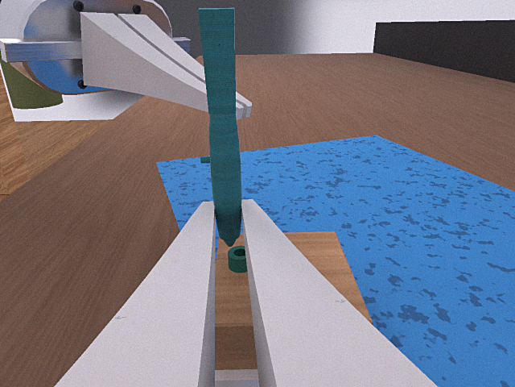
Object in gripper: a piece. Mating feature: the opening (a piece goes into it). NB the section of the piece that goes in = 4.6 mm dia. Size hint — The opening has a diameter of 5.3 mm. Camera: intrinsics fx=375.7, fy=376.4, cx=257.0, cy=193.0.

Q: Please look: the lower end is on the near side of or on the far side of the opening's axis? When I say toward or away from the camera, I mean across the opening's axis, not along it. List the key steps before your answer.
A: Lower end at x=230, y=245, opening at x=240, y=252
Gap along the axis ≈ 4.8 mm
Pushed straight in, it lands at x=230, y=255
Its miss has a component of 3.0 px to the near side
Scale that way ≈ 1.46 px/mm
Offset = 3.0 / 1.46 = 2.1 mm
=> near side

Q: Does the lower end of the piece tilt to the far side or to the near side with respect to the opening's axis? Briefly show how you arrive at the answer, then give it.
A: Lower end at x=230, y=245
50 mm back along its center line: x=222, y=115
If it were straight, that would be at x=223, y=109
The difference has a component of 4.0 px to the near side
At about 0.68 px/mm, that's 4.0 / 0.68 = 5.9 mm
Its top leans asin(5.9 / 50) = 7° that way, so its lower end points to the far side
=> far side

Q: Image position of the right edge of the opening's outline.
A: x=247, y=252

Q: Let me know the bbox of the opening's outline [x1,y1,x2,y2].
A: [233, 248, 247, 256]

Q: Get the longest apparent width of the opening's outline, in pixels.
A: 14

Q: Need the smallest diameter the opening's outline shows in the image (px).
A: 8

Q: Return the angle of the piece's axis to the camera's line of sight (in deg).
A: 51
